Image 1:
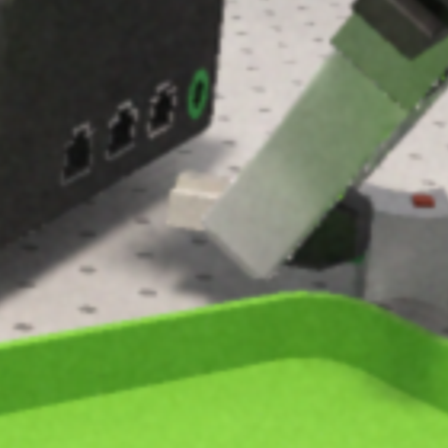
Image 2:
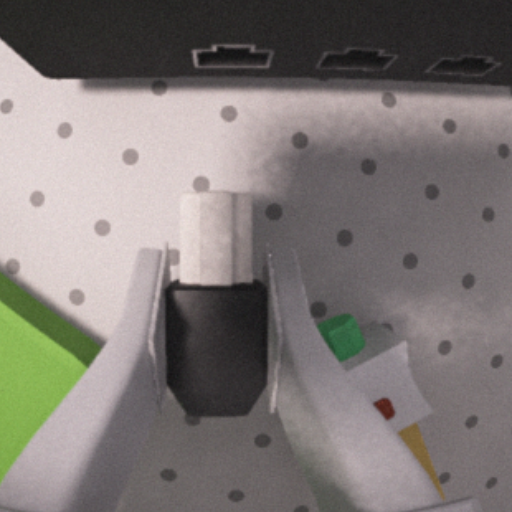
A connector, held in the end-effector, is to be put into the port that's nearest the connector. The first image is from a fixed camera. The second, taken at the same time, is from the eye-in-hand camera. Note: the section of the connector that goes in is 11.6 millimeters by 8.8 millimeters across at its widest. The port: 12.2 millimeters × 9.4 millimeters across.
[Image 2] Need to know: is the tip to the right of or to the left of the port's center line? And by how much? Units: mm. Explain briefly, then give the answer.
Tip at (216, 194), port at (232, 58)
Gap along the axis ≈ 22.8 mm
Pushed straight in, it lands at (216, 66)
Its miss has a component of 16.2 px to the left
Scale that way ≈ 5.71 px/mm
Offset = 16.2 / 5.71 = 2.8 mm
=> 2.8 mm left
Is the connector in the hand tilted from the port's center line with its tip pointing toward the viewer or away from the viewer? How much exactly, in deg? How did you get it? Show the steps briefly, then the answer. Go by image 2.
Tip at (216, 194)
30 mm back along its center line: (217, 367)
If it were straight, that would be at (217, 366)
The difference has a component of 1.7 px toward the viewer
At about 1.71 px/mm, that's 1.7 / 1.71 = 1.0 mm
Its tail end leans asin(1.0 / 30) = 2° that way, so its tip points away from the viewer
=> 2° away
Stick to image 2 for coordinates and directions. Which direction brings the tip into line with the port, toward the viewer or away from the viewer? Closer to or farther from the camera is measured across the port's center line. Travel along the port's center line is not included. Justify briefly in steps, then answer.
Image 2: tip at (216, 194), port at (232, 58)
Image 1: tip at (178, 200), port at (77, 157)
Let g be the gap along the axis, d the offset away from image 2's camera, and s the offset to the right in image 2
s ≈ -2.8 mm
In image 2 it looks 22.7 mm out along the axis: 0.94 g + 0.35 d + 0.01 s = 22.7
In image 1 it looks 4.5 mm across the axis (down is positive): 0.95 d - 0.3 s = 4.5
Solving: g = 22.7 mm, d = 3.9 mm
=> toward
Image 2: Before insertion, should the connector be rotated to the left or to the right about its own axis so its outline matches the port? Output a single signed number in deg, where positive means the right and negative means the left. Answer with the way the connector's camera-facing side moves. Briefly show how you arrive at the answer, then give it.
Across its tip, its midline runs from (182, 194) to (250, 194)
Matched to the port, that would run from (182, 194) to (250, 194)
So it's rolled about 0°
=> 0
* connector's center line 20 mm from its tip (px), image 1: (276, 216)
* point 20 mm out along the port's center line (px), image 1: (172, 175)
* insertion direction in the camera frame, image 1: [-0.96, -0.15, 0.25]
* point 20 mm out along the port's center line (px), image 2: (233, 175)
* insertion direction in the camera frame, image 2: [0.00, -0.99, 0.16]
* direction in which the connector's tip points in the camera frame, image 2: [-0.01, -0.98, 0.19]
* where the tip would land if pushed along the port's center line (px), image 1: (70, 179)
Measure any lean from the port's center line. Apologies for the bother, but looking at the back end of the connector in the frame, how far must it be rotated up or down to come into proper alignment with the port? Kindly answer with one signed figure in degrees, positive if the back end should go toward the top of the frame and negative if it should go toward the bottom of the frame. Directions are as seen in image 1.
-2°
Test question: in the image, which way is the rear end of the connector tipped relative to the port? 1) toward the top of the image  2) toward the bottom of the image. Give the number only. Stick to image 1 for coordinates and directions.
1
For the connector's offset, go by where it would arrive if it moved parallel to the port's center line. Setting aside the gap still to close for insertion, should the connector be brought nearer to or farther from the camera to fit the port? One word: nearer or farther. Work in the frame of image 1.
farther
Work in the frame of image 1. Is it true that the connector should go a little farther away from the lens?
Yes
